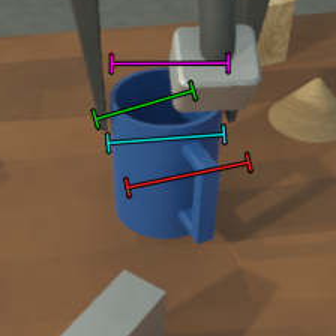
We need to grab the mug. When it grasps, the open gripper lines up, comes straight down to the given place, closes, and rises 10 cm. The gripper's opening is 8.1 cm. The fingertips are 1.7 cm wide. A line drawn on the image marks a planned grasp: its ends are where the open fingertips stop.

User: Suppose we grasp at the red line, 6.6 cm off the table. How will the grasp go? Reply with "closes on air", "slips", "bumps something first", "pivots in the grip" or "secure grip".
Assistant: secure grip
